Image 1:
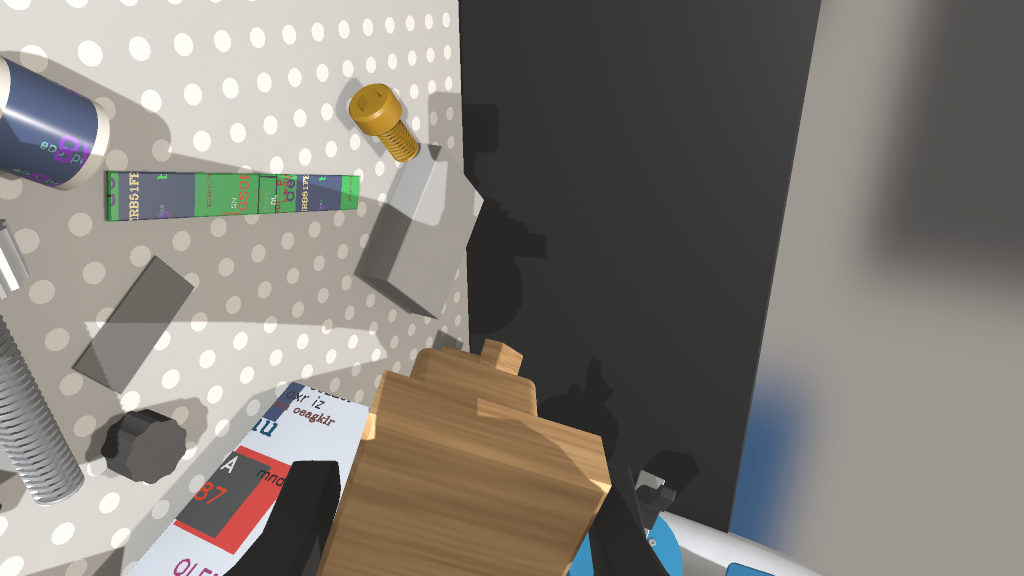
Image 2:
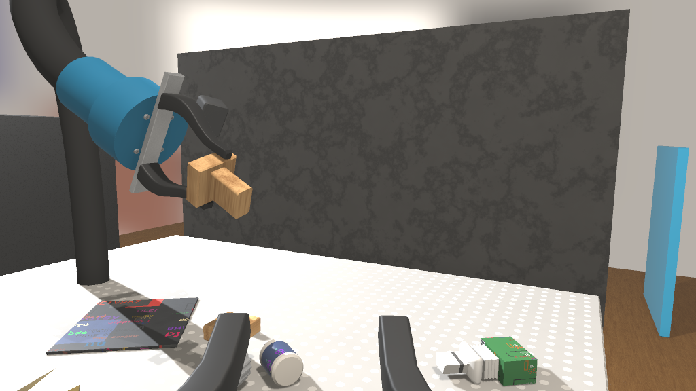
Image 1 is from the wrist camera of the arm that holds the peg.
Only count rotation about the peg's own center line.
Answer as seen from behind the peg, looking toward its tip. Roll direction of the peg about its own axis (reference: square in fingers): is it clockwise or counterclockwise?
Clockwise
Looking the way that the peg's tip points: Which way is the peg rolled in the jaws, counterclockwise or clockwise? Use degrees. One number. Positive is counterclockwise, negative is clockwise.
-18.6
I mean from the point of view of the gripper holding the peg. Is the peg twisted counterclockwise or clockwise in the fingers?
Clockwise
